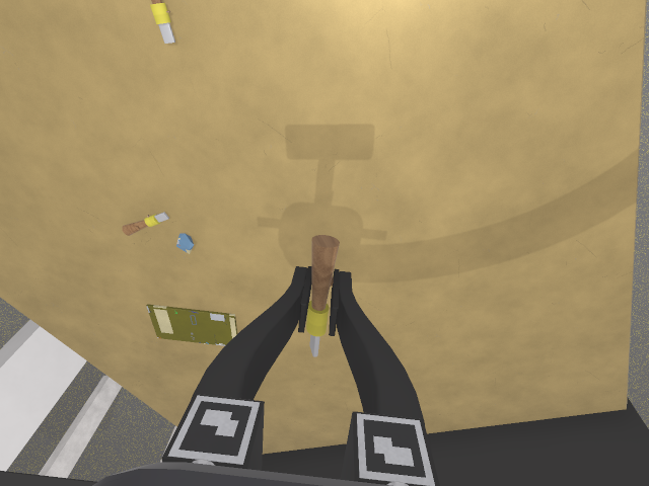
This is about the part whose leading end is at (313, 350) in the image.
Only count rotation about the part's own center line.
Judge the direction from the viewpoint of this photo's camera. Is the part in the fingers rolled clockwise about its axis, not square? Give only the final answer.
no
